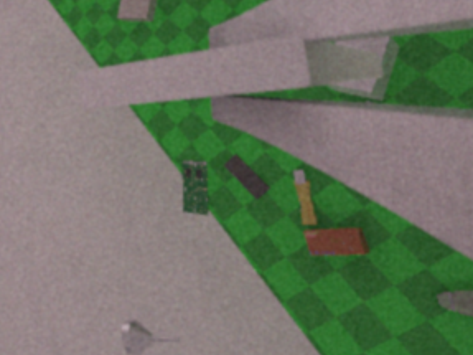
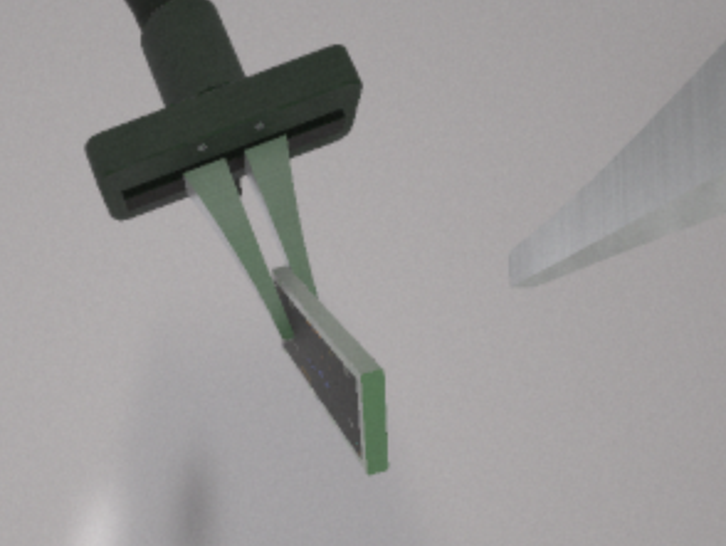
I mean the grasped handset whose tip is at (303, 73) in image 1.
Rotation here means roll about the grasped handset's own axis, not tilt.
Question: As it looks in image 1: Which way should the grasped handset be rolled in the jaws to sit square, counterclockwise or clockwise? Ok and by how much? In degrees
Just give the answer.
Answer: clockwise, 7 degrees
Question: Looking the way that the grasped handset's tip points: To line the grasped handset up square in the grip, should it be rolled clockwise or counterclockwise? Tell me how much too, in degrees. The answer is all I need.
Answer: clockwise, 7 degrees
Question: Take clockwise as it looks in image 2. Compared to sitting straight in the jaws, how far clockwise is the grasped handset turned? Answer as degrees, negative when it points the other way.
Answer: 7
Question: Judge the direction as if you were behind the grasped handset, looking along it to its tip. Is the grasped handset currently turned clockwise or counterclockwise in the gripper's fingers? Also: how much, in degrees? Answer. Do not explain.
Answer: counterclockwise, 7 degrees
